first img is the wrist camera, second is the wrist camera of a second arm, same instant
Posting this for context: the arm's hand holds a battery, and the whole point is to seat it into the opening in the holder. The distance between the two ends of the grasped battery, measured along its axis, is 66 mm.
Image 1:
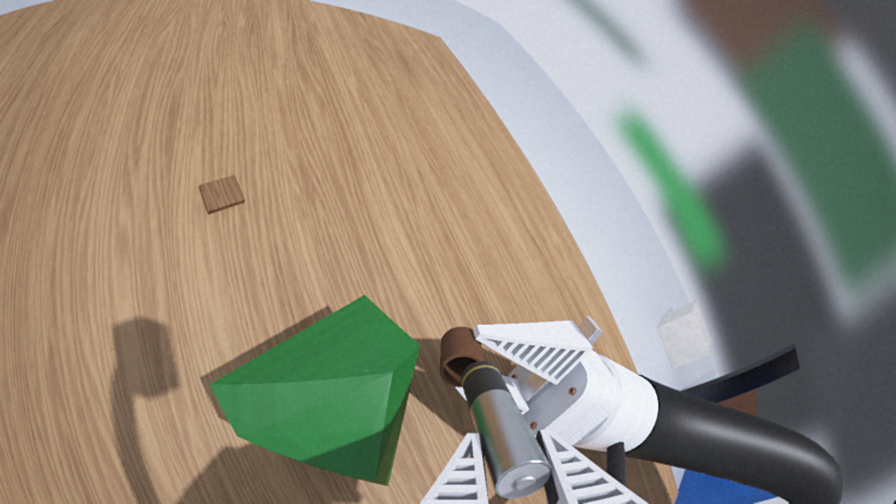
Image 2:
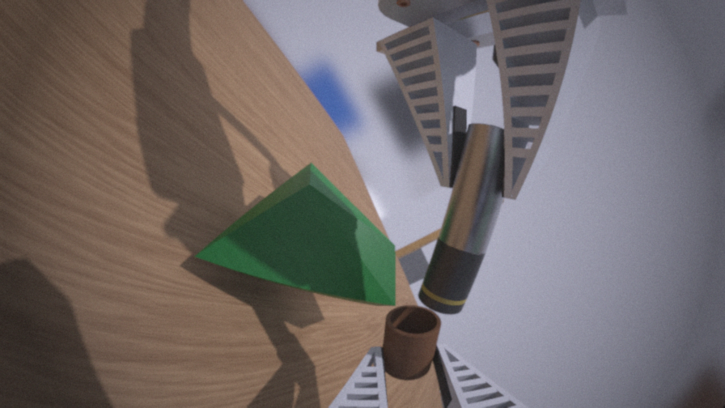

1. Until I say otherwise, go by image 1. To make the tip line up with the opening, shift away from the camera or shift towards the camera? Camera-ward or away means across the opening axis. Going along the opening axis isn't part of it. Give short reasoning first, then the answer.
Image 1: tip at (480, 377), opening at (462, 371)
Image 2: tip at (440, 301), opening at (413, 319)
Let g be the gap along the axis, d the offset away from image 1's camera, and s the offset to the right in image 1
s ≈ 8.1 mm
In image 1 it looks 3.3 mm out along the axis: 0.64 g + 0.77 d - 0.03 s = 3.3
In image 2 it looks 7.9 mm out along the axis: 0.82 g - 0.49 d - 0.31 s = 7.9
Solving: g = 10.3 mm, d = -4.0 mm
Answer: Away

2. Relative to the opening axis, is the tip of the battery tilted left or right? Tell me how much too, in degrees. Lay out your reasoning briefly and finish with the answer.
Tip at (480, 377)
50 mm back along its center line: (510, 450)
If it were straight, that would be at (490, 465)
The difference has a component of 20.6 px right
At about 2.94 px/mm, that's 20.6 / 2.94 = 7.0 mm
Its tail end leans asin(7.0 / 50) = 8° that way, so its tip points left
Answer: 8° left

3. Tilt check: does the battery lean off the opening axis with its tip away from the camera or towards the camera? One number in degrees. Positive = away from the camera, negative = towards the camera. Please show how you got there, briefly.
If it were straight, the battery would be seen about 41° from end-on
It's seen about 34° from end-on
Its tail end leans 41 - 34 = 7° towards the camera, so its tip points away from the camera
Answer: 7
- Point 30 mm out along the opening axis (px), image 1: (465, 415)
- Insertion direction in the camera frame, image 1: [0.01, -0.30, 0.95]
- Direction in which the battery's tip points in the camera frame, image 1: [-0.12, -0.15, 0.98]
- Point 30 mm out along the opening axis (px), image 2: (423, 251)
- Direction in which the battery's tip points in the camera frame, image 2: [-0.23, 0.96, 0.18]
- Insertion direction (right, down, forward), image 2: [-0.04, 0.98, 0.17]
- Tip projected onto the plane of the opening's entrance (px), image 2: (435, 323)
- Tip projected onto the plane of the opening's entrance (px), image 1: (478, 363)

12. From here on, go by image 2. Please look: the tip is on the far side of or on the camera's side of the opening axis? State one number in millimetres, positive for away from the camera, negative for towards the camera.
-0.5
